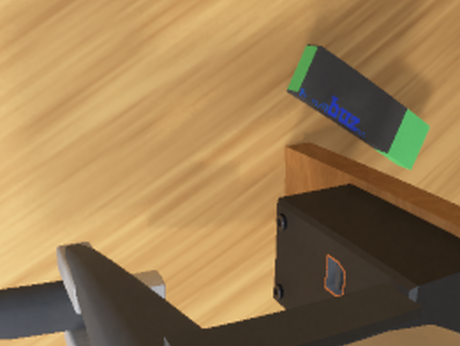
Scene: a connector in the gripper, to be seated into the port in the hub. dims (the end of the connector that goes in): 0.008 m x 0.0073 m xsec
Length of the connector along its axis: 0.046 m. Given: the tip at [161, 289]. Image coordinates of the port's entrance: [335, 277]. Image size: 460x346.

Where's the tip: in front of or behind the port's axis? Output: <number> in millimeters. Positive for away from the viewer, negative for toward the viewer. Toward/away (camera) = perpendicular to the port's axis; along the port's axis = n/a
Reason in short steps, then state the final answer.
Tip at [161, 289], port at [335, 277]
Gap along the axis ≈ 42.4 mm
Pushed straight in, it lands at [305, 258]
Its miss has a component of 26.2 px away from the viewer
Scale that way ≈ 1.86 px/mm
Offset = 26.2 / 1.86 = 14.1 mm
Answer: 14.1

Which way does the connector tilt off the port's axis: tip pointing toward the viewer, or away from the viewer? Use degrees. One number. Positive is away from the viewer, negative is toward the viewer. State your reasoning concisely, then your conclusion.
If it were straight, the connector would be seen about 75° from end-on
It's seen about 75° from end-on
Its back end leans 75 - 75 = 0°
Answer: 0
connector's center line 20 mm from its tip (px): [84, 302]
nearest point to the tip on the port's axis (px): [181, 313]
